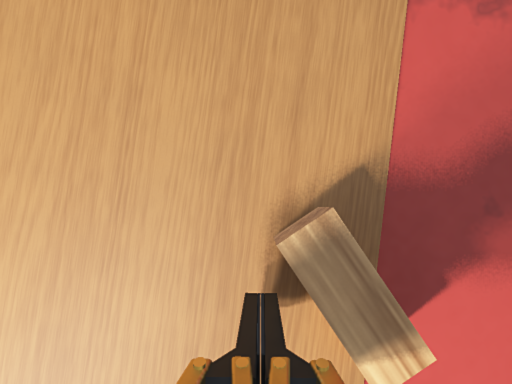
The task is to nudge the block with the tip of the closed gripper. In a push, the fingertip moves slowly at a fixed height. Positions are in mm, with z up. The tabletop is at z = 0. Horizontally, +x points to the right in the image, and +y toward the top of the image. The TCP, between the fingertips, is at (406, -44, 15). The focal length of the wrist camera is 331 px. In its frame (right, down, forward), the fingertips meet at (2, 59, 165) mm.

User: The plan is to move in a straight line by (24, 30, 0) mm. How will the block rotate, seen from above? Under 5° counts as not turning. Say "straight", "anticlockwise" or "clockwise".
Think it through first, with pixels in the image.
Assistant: The push goes from (260, 310) to (308, 249).
In the image, it goes mostly up.
The center of mass is at (344, 290).
The push's line passes left of the center of mass.
Pushing up, left of the center of mass, turns it clockwise.
Answer: clockwise

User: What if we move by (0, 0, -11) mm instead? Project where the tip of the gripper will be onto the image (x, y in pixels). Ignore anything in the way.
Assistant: (260, 303)

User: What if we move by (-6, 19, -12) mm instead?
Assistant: (249, 267)
